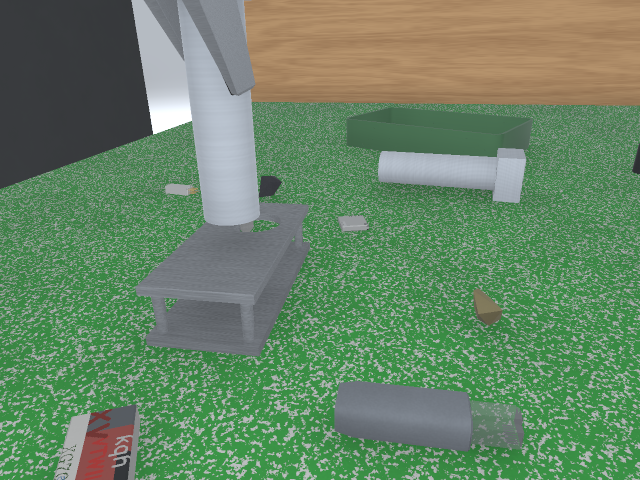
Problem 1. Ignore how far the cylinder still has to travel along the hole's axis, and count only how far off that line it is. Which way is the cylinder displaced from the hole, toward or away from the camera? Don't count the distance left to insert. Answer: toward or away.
toward

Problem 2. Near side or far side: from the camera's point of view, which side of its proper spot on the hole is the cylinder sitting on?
Near side

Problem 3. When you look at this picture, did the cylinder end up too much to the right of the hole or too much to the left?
left

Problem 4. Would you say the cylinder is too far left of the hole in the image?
Yes
